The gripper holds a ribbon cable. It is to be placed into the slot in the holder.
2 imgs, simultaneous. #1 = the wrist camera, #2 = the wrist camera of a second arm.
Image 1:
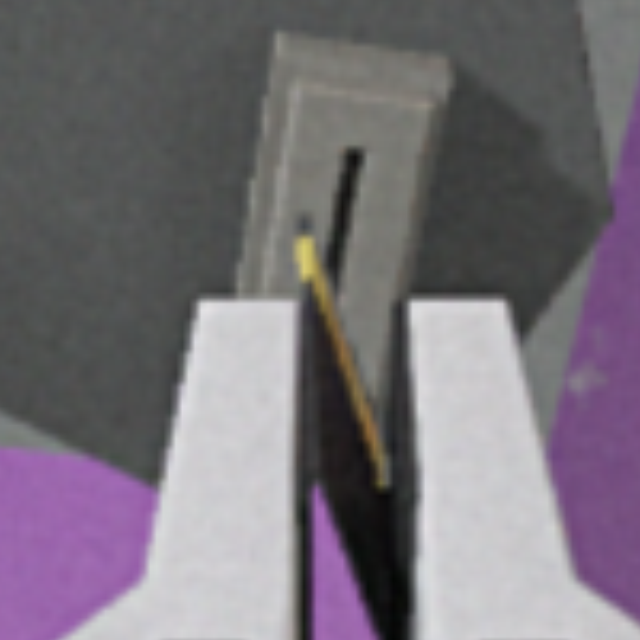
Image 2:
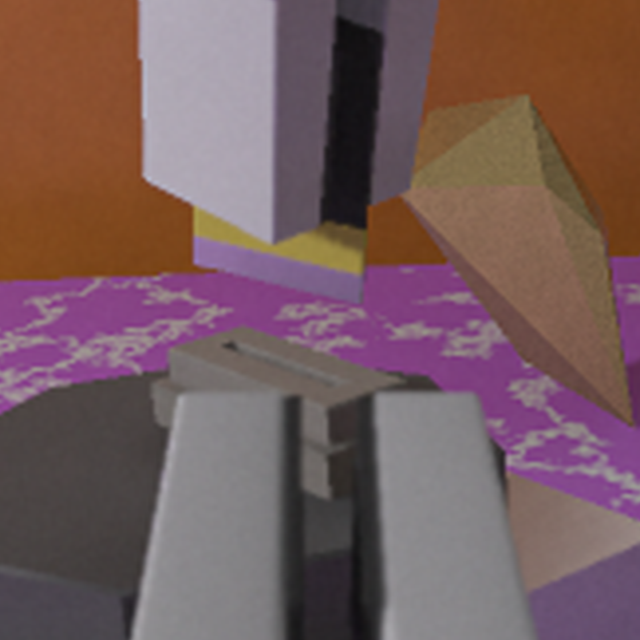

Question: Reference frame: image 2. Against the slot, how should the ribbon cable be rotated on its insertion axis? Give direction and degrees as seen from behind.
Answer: Clockwise 26°
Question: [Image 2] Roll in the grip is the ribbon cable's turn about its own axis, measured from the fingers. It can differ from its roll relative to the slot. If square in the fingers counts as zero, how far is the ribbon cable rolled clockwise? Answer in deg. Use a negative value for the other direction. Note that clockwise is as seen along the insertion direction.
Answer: -16
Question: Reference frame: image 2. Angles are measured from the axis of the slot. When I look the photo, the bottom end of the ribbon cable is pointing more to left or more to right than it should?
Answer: left
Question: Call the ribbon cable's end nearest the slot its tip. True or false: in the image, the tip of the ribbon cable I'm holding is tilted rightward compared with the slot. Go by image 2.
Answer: False
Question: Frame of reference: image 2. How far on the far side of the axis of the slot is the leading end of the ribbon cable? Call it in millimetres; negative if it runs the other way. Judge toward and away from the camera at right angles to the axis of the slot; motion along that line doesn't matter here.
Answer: 0
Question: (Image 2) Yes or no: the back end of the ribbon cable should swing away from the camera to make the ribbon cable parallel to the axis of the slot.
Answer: yes
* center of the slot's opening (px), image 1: (334, 273)
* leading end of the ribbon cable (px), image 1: (339, 323)
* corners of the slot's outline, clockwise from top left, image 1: (345, 149), (366, 152), (323, 389), (303, 386)
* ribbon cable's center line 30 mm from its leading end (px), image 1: (357, 545)
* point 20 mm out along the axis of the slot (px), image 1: (345, 362)
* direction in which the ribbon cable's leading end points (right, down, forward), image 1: [-0.04, -0.57, 0.82]
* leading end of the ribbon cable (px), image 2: (276, 282)
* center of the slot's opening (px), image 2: (282, 363)
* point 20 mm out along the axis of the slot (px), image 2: (268, 215)
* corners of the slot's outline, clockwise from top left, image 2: (221, 345), (234, 341), (347, 382), (334, 386)
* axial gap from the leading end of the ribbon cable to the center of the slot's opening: 11 mm
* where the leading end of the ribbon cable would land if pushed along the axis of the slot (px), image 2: (284, 363)
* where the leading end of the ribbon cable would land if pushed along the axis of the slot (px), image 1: (333, 277)
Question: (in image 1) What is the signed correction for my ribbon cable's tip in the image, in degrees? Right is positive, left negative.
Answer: -2°
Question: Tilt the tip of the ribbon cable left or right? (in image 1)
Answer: Left
